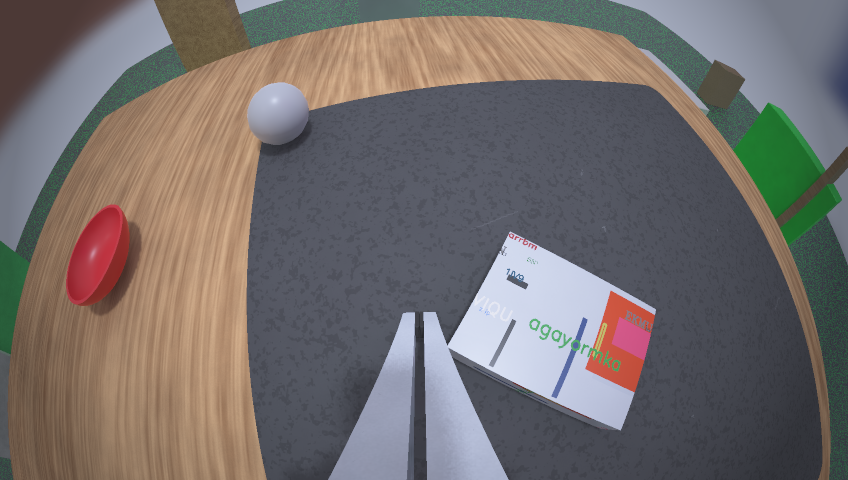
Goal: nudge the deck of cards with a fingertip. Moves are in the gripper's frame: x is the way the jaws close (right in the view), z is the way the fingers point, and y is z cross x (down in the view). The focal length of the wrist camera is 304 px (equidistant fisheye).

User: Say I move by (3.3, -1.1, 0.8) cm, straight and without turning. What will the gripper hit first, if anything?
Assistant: The deck of cards
